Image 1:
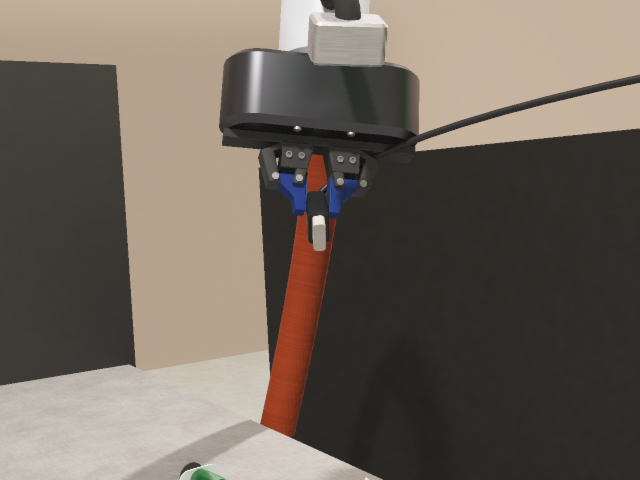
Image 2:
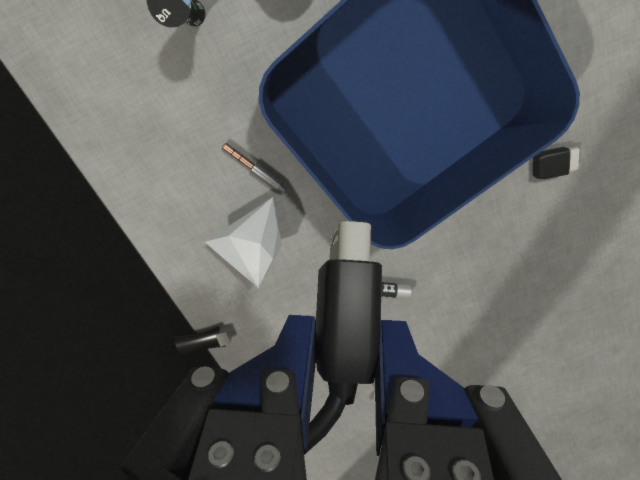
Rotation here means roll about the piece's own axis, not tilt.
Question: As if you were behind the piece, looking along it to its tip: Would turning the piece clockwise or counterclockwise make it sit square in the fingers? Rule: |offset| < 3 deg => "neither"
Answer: Counterclockwise
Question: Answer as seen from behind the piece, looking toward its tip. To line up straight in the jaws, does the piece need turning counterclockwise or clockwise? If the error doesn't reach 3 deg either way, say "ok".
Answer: Counterclockwise
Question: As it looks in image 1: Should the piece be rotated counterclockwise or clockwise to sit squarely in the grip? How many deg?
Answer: Clockwise, 9.4 deg
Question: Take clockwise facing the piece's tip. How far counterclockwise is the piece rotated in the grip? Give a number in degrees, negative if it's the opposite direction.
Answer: +9.4
